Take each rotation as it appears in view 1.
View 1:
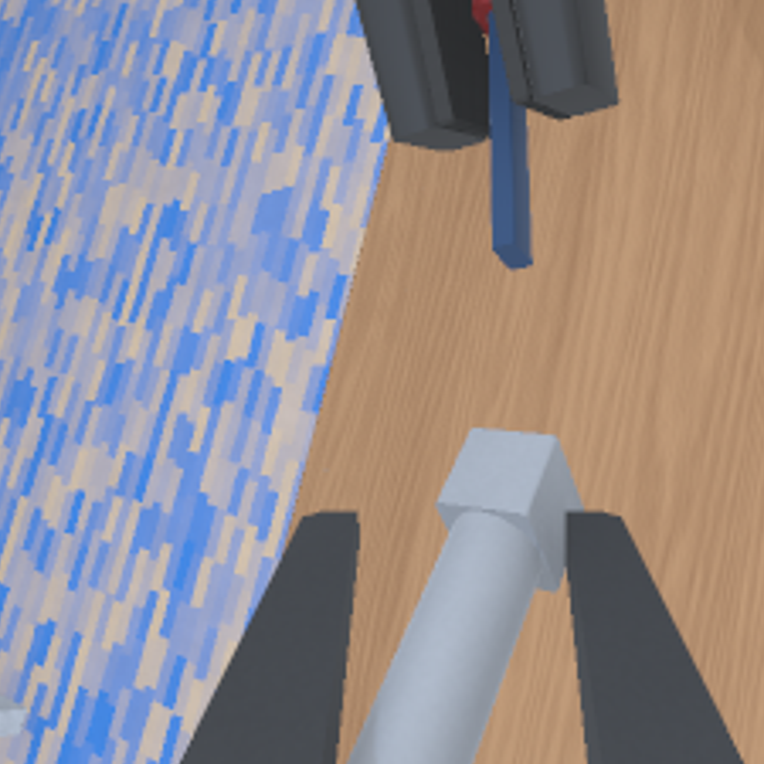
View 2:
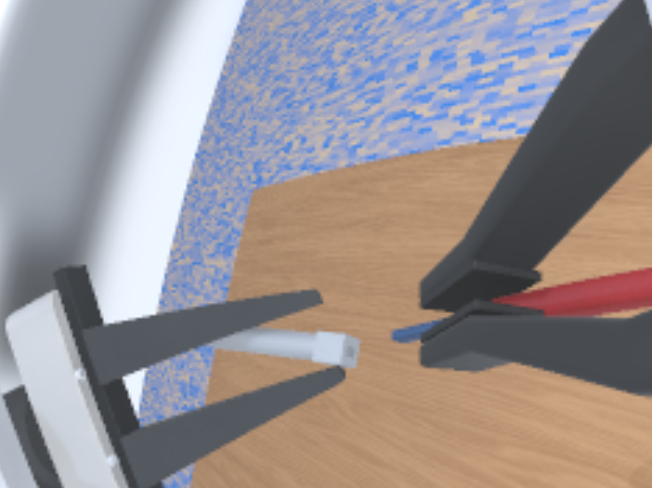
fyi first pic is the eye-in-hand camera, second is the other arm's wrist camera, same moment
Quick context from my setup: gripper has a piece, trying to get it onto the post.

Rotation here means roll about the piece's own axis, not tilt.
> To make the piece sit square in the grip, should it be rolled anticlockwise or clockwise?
clockwise
